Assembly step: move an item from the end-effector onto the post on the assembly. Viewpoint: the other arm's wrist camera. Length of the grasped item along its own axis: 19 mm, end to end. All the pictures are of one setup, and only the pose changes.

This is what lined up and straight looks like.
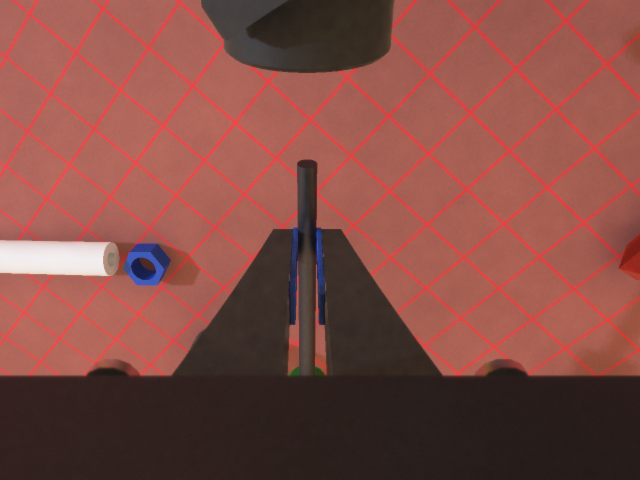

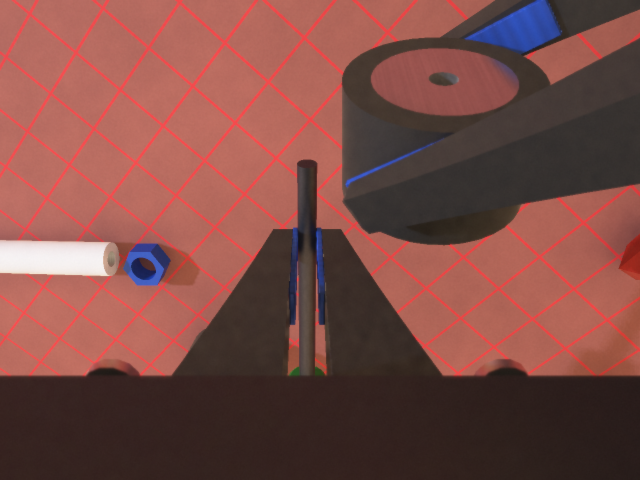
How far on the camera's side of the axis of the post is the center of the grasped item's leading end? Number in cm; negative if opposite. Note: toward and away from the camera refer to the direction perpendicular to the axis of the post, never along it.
1.6
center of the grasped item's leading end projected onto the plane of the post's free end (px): (426, 212)

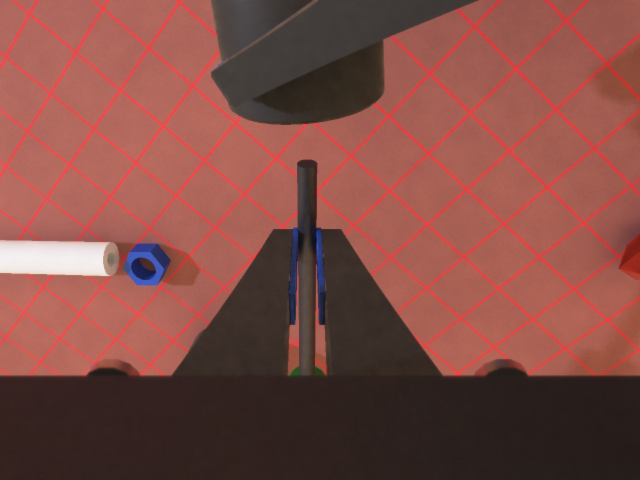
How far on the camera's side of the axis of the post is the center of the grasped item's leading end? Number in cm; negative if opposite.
-0.1
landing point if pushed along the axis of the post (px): (306, 161)

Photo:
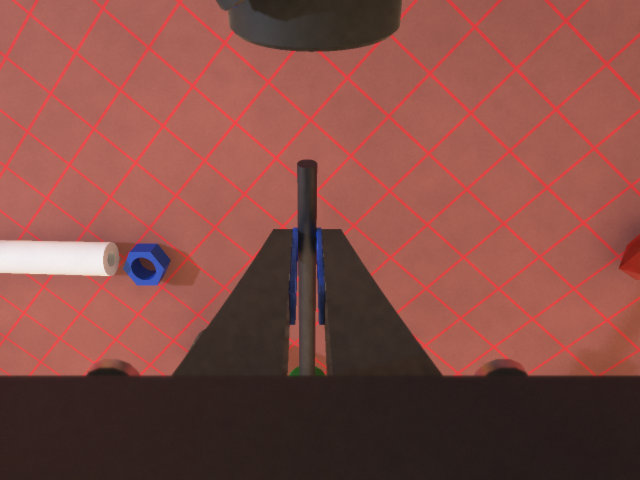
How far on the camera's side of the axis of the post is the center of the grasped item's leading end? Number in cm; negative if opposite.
0.0
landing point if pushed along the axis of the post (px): (313, 164)

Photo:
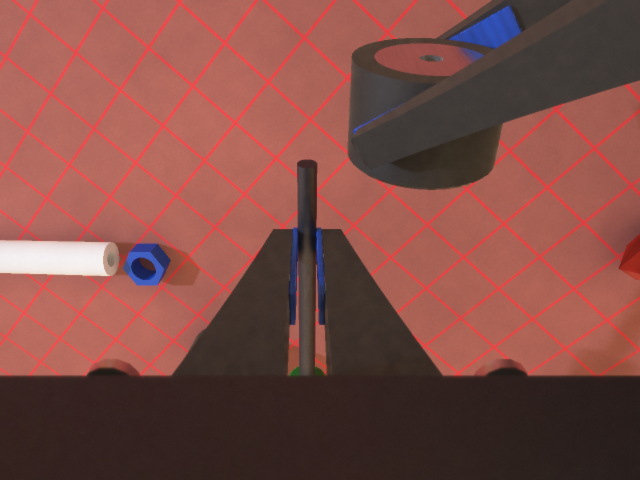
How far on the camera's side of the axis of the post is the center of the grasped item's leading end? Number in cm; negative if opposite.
-0.5
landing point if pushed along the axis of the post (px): (419, 158)

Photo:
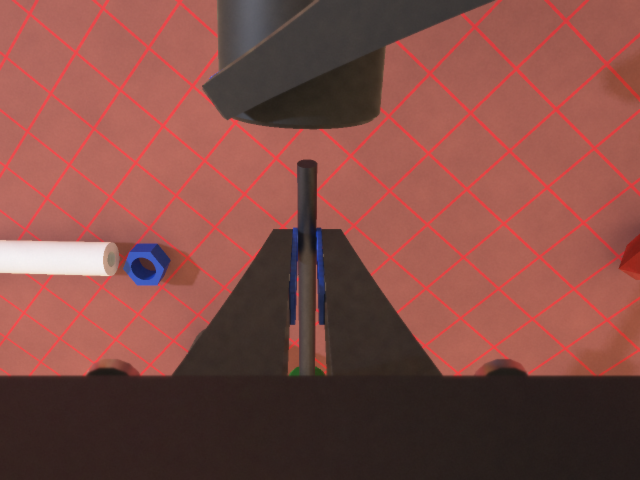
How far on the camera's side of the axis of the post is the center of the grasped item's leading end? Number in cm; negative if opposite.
0.2
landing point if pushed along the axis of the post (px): (300, 169)

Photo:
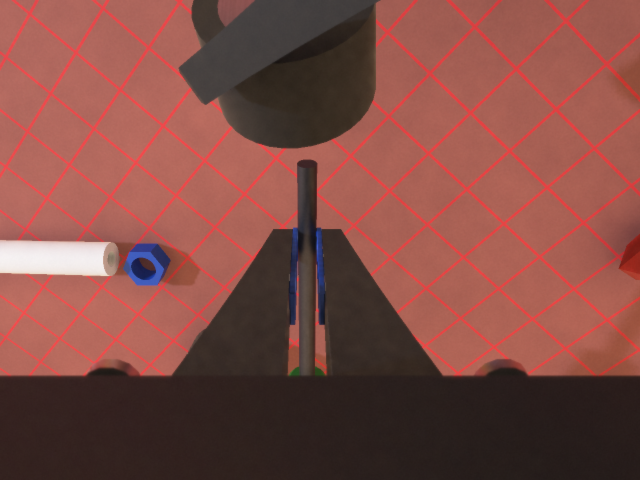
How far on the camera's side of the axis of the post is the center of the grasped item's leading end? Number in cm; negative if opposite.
-0.1
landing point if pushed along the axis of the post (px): (298, 160)

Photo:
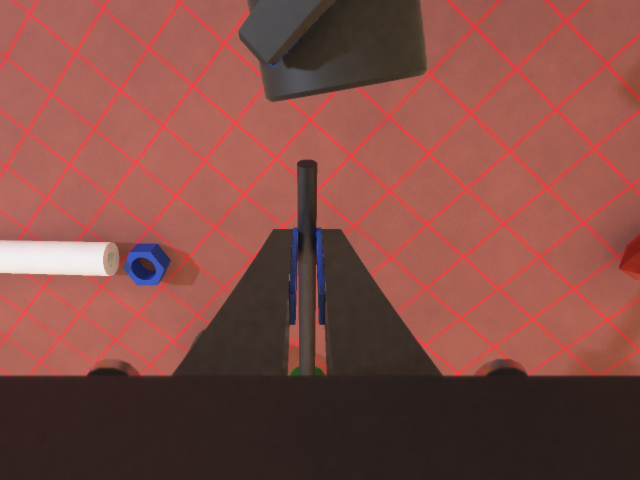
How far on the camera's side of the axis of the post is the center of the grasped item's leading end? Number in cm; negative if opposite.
0.2
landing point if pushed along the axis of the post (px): (343, 169)
